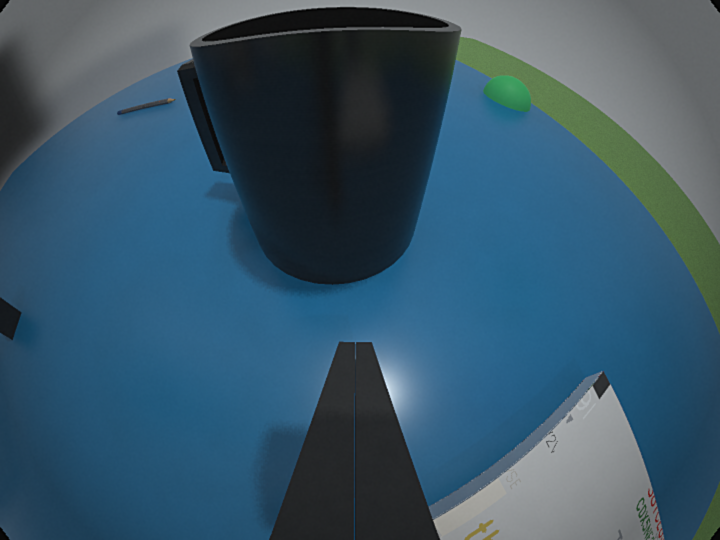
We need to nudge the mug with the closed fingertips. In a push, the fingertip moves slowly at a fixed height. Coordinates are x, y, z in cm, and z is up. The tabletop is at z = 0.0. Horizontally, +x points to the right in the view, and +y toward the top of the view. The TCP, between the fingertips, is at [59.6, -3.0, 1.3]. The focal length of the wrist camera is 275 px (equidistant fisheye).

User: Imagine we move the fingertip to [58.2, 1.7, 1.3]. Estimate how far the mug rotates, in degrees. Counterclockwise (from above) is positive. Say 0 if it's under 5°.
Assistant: 0

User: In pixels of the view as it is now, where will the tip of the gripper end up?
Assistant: [322, 239]
